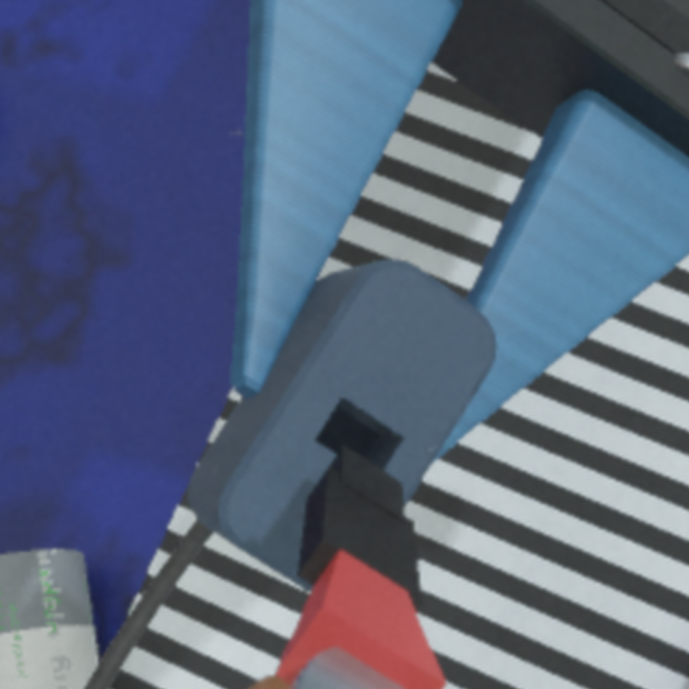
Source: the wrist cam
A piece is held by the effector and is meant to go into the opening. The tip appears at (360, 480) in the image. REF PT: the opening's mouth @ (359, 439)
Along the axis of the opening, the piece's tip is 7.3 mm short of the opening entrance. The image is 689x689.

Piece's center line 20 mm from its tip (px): (360, 548)
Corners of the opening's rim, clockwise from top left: (342, 397), (403, 438), (376, 481), (314, 440)
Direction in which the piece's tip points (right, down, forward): [0.00, -0.29, 0.96]
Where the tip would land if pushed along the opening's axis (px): (341, 474)
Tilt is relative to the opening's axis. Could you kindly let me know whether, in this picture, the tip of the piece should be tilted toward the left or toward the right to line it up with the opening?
The tip should be tilted toward the left.
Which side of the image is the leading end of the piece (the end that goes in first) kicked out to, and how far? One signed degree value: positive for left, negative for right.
-15°
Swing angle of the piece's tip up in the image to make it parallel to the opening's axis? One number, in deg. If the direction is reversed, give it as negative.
-12
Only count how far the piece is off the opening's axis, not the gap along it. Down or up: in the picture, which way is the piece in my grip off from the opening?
down
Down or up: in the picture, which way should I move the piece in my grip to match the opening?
up
